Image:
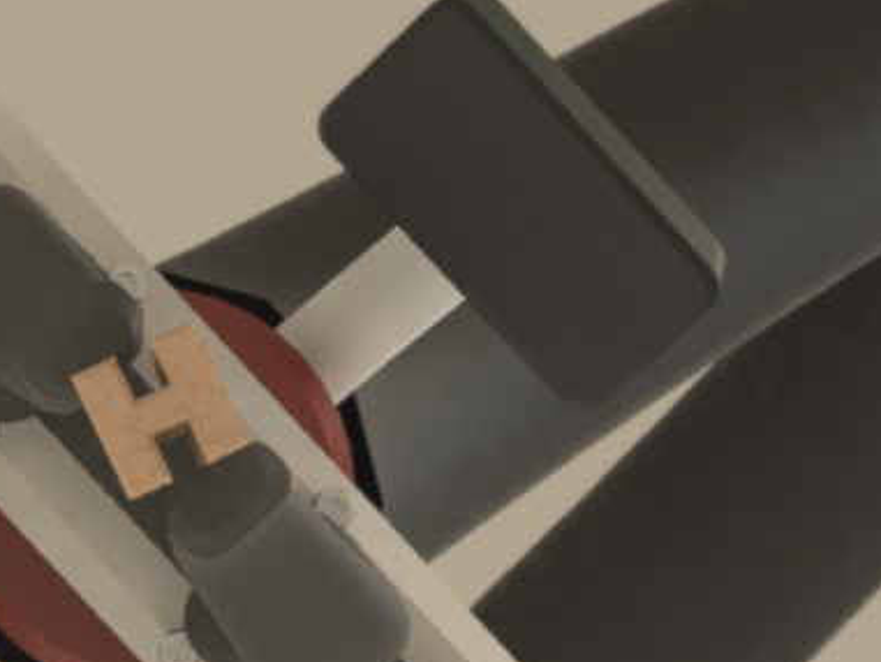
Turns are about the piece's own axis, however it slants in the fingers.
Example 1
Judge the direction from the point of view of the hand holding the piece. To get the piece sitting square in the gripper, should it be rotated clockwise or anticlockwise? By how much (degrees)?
17.3 degrees clockwise

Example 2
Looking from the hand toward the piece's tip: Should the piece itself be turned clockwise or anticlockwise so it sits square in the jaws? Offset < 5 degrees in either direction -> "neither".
Clockwise
